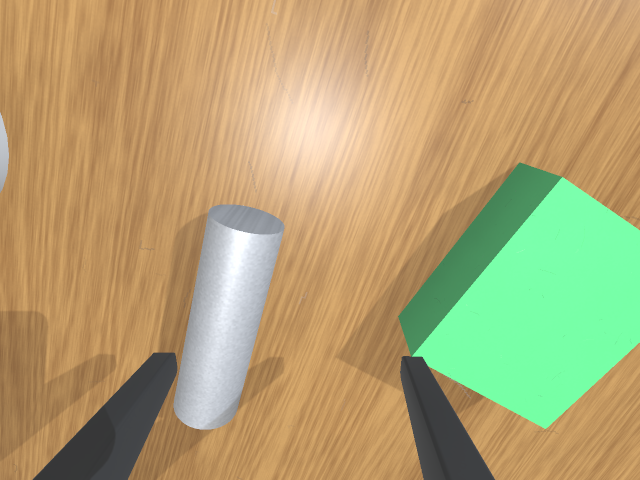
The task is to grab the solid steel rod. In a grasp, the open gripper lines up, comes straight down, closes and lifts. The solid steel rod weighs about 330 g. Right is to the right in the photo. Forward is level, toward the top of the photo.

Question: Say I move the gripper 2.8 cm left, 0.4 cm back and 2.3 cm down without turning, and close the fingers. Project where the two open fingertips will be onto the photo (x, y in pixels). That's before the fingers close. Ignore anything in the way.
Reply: (123, 328) and (308, 331)

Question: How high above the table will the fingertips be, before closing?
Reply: 2.2 cm

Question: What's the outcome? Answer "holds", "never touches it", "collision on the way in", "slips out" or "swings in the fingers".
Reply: slips out
